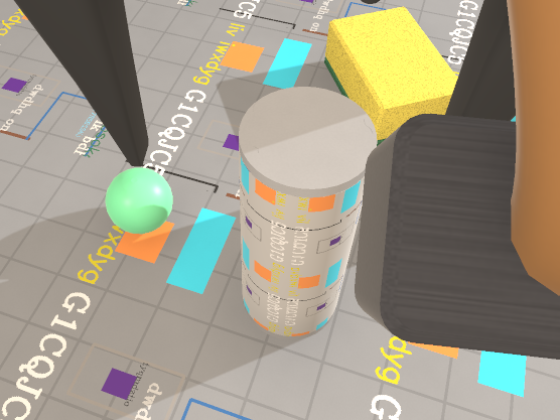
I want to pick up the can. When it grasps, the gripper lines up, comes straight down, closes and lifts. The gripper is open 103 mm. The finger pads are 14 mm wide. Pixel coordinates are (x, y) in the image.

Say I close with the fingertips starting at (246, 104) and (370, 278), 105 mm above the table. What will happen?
It's held firmly, and lifts cleanly.
